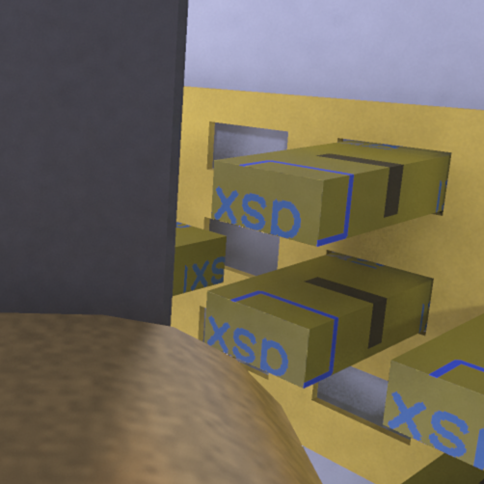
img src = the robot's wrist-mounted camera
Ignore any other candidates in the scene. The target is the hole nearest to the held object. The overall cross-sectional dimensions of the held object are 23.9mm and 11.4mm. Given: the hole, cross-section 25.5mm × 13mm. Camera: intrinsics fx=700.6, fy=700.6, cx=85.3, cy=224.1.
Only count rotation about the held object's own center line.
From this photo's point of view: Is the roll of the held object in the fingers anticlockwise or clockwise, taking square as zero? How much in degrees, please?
0 deg
